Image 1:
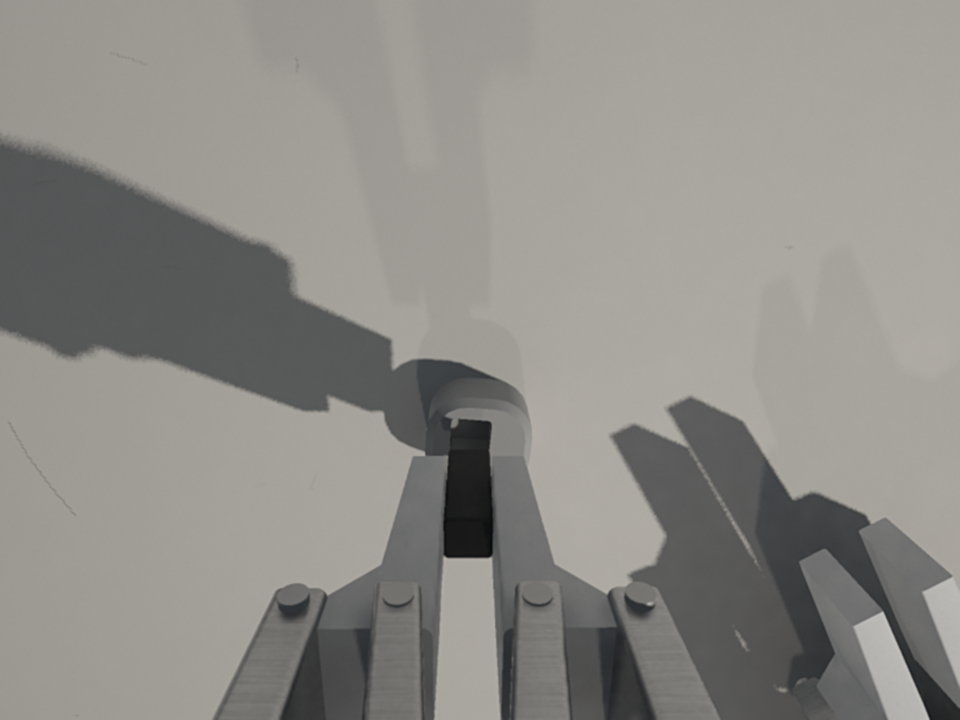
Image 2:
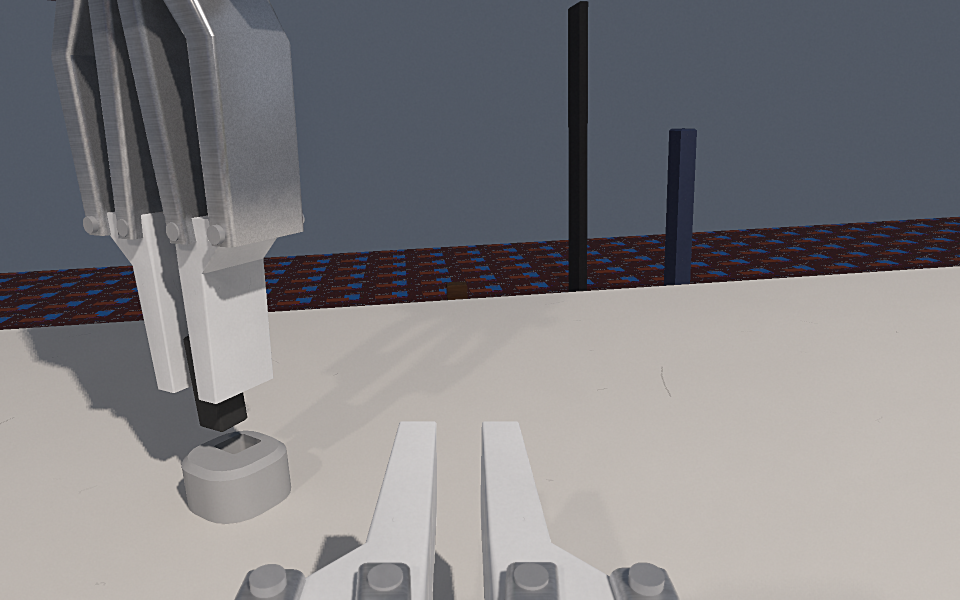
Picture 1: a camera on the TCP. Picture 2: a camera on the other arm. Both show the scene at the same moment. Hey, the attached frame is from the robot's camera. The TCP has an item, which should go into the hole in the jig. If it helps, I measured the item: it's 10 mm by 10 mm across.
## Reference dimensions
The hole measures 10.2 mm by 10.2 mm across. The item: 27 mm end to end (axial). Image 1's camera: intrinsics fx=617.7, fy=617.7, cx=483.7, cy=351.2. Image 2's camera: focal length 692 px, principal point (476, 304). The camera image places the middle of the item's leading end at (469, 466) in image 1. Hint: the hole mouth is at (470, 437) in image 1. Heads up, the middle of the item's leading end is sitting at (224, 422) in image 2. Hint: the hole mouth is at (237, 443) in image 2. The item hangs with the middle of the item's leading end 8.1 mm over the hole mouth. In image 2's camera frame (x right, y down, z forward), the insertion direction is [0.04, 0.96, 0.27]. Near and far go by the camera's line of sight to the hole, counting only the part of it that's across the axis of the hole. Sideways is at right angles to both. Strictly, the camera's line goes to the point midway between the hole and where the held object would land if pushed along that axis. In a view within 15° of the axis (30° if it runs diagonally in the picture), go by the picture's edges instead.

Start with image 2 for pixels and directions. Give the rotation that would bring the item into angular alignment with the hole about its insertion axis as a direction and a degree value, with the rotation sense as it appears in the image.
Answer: clockwise 4 deg
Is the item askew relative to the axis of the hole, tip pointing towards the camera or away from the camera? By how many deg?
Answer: away, 1°
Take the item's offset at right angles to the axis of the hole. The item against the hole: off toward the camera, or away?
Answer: toward the camera
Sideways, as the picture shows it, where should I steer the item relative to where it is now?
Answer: Further right
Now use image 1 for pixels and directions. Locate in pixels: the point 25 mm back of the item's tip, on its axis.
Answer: (468, 532)
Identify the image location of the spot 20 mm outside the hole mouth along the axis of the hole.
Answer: (470, 479)
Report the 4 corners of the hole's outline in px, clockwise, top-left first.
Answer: (451, 418), (492, 421), (488, 457), (448, 454)
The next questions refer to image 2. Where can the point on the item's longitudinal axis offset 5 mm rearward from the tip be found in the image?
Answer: (221, 407)
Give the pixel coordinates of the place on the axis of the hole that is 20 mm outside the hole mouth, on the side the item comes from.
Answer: (228, 380)
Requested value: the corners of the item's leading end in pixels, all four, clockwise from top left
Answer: (201, 426), (226, 413), (246, 419), (222, 432)
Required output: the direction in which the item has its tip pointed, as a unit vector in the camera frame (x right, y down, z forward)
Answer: [0.06, 0.95, 0.29]
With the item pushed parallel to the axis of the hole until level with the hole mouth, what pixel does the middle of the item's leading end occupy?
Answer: (228, 448)
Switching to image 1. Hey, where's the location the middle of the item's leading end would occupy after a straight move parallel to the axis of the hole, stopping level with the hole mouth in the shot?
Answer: (469, 449)
